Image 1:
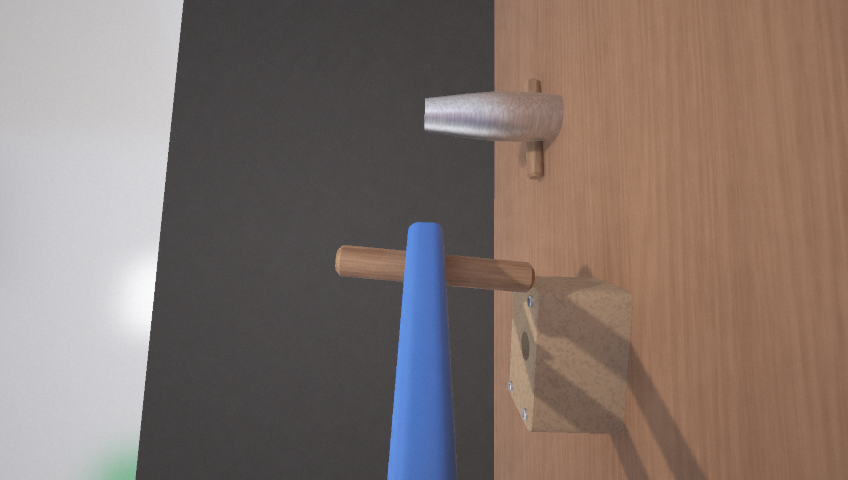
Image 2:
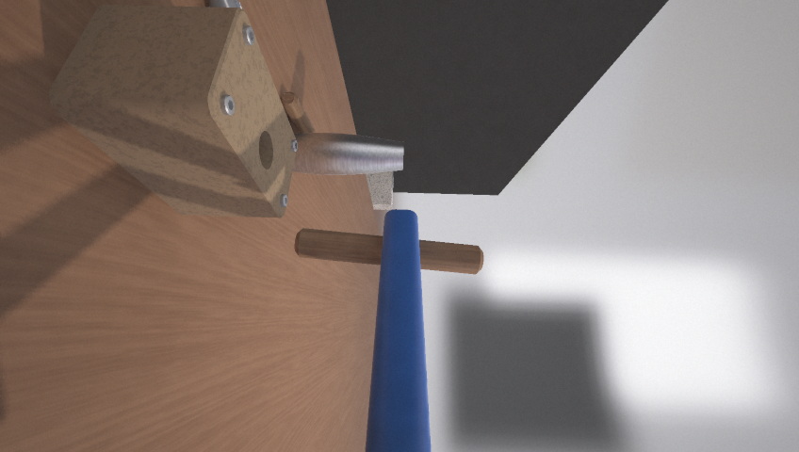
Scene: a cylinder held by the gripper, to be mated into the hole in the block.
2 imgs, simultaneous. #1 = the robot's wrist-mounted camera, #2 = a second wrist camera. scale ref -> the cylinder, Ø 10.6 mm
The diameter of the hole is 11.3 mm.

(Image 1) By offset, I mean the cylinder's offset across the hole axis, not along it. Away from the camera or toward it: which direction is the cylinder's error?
Toward the camera.
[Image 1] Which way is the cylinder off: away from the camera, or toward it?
toward
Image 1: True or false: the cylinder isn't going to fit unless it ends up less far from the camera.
False
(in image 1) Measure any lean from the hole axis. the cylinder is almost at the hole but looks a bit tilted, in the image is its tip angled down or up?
its tip is angled down.
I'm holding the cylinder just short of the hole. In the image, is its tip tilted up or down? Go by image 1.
Down
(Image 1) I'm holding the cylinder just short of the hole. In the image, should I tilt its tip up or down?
Up
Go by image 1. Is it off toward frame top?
Yes
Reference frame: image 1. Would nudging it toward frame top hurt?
Yes
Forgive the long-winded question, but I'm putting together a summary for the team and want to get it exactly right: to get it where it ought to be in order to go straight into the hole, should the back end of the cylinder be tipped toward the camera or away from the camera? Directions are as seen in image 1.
Away
